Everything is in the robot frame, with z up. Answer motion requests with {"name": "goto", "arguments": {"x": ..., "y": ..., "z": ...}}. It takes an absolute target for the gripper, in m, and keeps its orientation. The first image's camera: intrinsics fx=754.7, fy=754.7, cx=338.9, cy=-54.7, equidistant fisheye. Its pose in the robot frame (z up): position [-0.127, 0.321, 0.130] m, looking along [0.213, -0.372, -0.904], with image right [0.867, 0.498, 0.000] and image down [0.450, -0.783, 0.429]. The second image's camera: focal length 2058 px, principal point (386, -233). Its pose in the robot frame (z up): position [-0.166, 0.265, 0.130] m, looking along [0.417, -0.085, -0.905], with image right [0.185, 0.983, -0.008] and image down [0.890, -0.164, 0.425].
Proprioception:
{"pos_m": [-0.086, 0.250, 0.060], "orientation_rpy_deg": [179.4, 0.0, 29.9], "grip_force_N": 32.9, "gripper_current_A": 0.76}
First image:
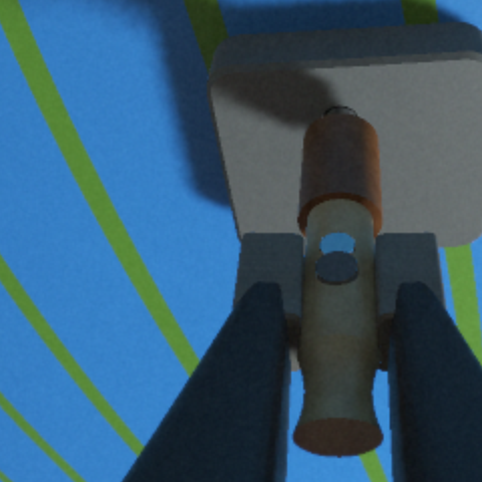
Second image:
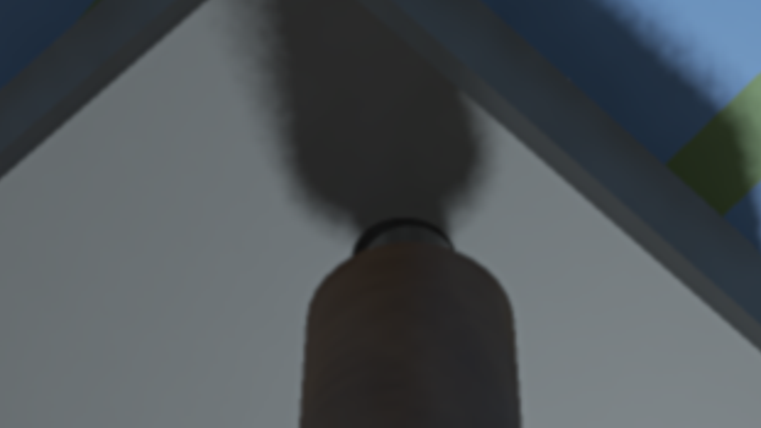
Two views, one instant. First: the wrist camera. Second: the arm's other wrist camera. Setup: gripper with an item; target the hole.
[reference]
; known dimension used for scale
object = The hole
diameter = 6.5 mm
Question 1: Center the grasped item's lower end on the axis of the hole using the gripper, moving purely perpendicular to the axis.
{"name": "goto", "arguments": {"x": -0.086, "y": 0.250, "z": 0.060}}
